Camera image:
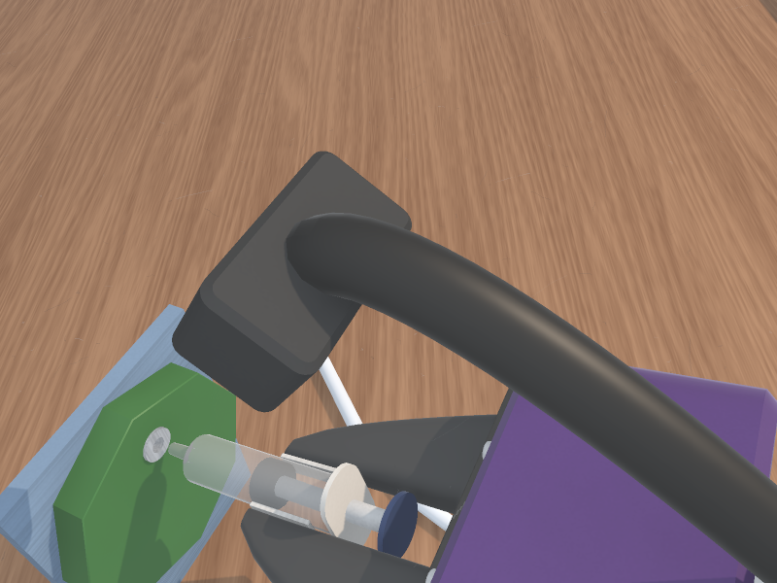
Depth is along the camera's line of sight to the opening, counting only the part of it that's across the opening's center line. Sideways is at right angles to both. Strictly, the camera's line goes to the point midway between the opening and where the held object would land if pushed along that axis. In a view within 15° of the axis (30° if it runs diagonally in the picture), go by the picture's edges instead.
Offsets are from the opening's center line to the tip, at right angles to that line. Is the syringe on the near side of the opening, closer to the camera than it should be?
No
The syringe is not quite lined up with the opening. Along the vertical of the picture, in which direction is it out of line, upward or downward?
Upward
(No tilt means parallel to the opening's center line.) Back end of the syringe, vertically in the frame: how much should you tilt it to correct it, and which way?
3°, down
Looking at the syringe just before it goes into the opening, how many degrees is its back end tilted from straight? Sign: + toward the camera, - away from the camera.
+12°
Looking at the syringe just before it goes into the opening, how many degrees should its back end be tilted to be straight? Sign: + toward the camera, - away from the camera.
-12°
